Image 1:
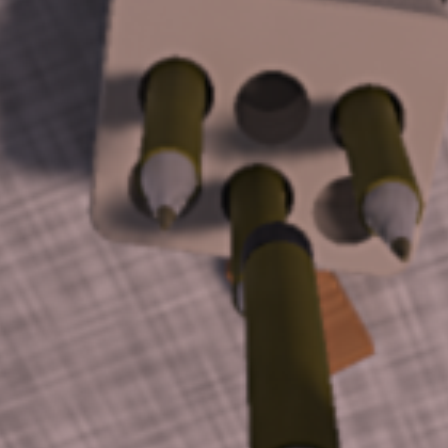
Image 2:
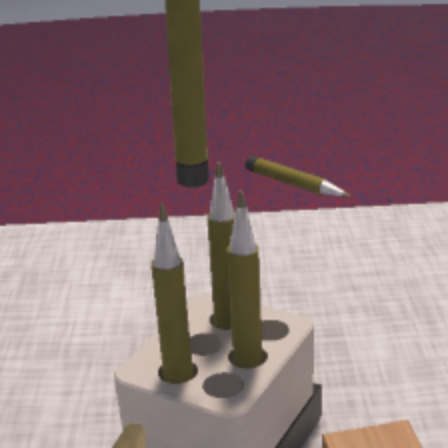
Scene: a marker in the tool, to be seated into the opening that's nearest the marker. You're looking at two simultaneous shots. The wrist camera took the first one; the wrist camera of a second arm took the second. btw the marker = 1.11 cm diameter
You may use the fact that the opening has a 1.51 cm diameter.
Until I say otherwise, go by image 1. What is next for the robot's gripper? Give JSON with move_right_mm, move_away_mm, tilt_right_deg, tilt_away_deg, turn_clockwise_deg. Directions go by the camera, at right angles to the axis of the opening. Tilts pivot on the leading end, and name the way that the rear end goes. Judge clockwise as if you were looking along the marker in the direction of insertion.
{"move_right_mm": 1.4, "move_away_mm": -0.9, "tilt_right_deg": 0, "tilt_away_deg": 0, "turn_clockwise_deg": 0}
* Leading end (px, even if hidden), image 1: [277, 251]
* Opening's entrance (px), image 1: [272, 108]
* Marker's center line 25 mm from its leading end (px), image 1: [283, 322]
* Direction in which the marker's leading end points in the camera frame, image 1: [0.00, -0.52, 0.86]
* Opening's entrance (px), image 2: [203, 344]
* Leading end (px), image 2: [193, 182]
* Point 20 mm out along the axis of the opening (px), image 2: [200, 300]
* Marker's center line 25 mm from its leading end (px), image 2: [188, 113]
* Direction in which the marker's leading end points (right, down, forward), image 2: [0.02, 0.91, 0.42]
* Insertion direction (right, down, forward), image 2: [0.02, 0.90, 0.43]
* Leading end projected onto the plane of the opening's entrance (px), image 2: [205, 346]
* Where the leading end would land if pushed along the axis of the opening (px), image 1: [265, 113]
